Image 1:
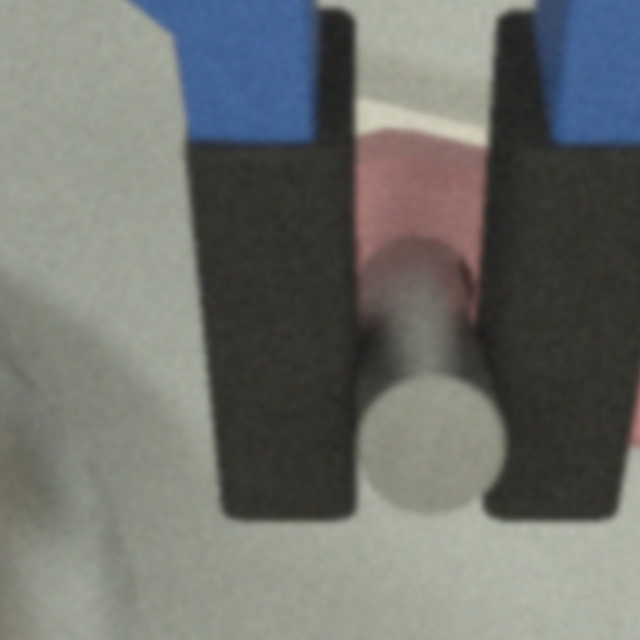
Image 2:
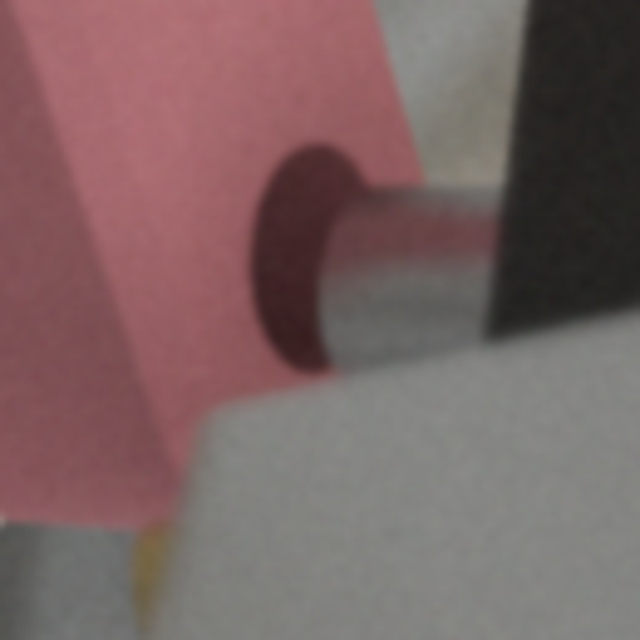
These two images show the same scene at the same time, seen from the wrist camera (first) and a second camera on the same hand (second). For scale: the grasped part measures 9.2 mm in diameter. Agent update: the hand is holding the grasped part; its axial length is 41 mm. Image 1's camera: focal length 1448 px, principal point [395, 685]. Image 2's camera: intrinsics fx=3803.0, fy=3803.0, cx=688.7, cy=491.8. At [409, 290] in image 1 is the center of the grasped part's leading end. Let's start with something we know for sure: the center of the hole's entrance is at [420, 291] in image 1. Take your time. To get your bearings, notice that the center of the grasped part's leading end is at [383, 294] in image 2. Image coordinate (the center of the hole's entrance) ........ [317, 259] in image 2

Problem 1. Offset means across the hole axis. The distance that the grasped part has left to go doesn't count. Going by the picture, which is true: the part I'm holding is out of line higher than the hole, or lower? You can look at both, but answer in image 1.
higher
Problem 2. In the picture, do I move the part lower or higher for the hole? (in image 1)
Move it lower in the picture.
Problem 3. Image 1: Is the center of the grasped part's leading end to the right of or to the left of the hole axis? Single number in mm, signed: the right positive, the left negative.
-1.0
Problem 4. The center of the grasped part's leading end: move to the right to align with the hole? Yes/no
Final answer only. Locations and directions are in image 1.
Yes
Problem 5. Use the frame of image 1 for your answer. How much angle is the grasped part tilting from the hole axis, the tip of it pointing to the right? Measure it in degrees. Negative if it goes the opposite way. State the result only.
0
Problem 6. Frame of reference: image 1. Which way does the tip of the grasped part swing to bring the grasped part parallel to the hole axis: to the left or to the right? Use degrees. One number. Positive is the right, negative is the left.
0
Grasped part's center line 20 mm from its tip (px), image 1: [418, 355]
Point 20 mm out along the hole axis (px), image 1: [429, 354]
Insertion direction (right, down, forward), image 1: [-0.02, -0.48, 0.88]
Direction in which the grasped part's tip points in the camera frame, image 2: [-0.87, -0.05, 0.48]
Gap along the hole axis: 3.3 mm
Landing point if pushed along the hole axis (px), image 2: [317, 292]
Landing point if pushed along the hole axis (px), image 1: [408, 281]
